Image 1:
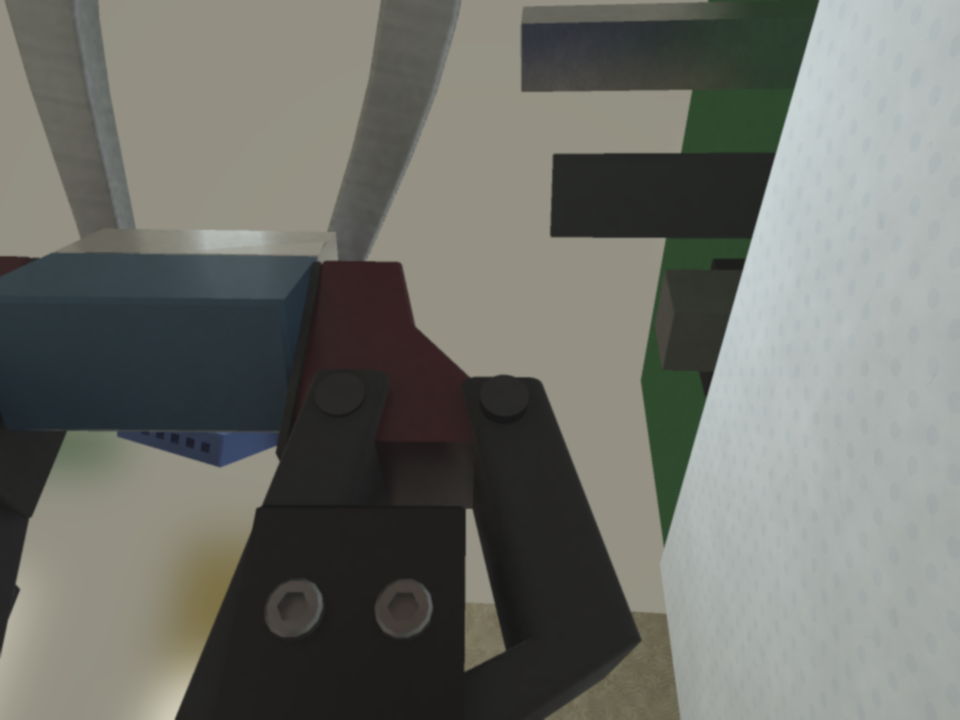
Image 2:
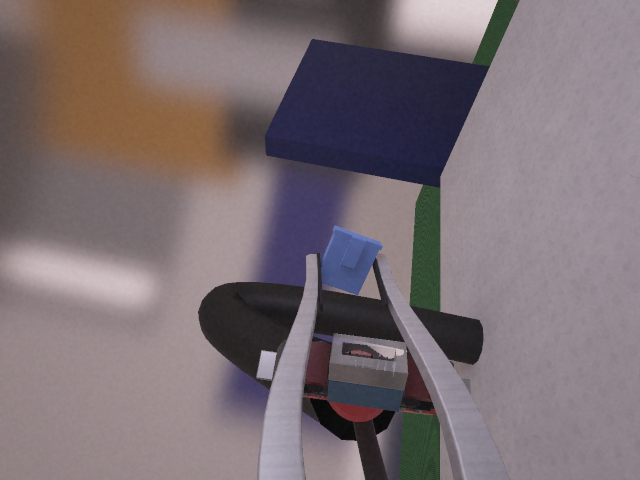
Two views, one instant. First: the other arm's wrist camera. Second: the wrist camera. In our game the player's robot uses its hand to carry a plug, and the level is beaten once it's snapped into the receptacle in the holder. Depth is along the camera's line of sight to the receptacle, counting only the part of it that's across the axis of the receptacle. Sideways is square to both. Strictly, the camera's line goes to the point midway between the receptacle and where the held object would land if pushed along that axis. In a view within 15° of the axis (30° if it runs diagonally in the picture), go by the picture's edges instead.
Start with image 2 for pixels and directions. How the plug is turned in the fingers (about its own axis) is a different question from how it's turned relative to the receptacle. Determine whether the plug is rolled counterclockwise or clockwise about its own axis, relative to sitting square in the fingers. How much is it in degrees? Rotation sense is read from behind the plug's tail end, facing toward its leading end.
clockwise, 1.0°
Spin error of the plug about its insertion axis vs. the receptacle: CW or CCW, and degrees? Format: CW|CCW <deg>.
CCW 6.6
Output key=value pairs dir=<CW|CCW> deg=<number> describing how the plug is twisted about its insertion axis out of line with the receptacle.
dir=CCW deg=6.6
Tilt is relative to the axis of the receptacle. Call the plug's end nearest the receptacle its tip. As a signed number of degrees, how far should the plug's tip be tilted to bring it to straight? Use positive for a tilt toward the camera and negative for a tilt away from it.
-18.6°
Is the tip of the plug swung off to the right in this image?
No.
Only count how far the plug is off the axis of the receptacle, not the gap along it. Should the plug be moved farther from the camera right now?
No
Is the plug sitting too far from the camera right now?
Yes
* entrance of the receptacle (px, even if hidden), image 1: (229, 283)
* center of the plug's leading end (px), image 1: (167, 436)
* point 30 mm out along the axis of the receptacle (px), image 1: (285, 230)
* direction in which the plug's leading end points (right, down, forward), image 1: [-0.29, 0.10, -0.95]
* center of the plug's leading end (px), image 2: (336, 285)
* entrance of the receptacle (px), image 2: (368, 351)
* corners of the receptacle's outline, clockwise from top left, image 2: (342, 342), (396, 348), (396, 361), (341, 354)
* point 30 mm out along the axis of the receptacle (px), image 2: (376, 297)
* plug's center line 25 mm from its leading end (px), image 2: (357, 238)
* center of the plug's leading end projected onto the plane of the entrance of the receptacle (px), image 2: (335, 296)
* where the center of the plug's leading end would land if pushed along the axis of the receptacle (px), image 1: (148, 460)
